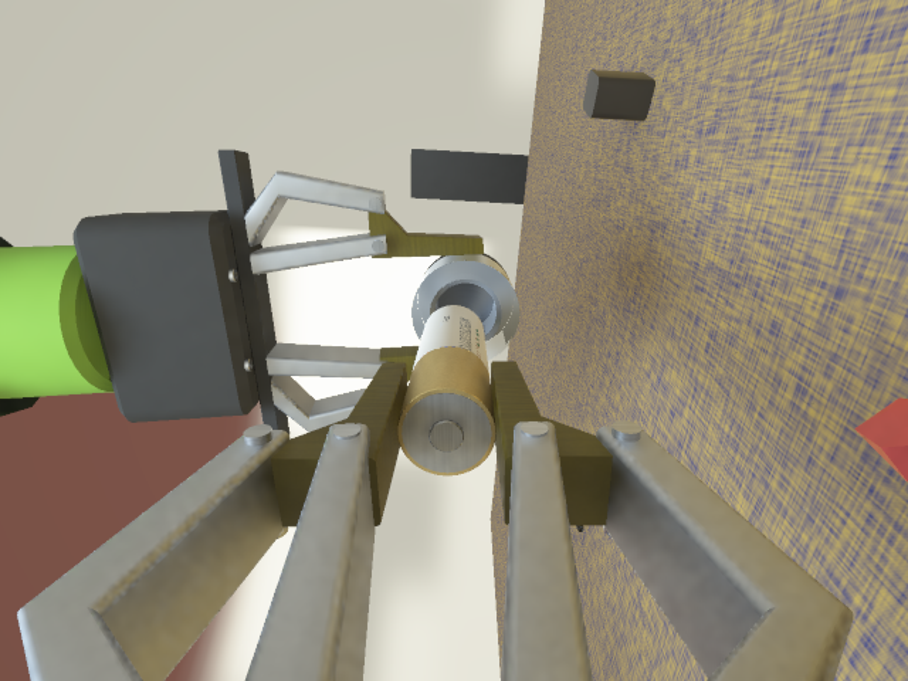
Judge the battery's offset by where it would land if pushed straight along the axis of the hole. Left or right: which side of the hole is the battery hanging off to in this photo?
left
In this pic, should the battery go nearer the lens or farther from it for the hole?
Nearer
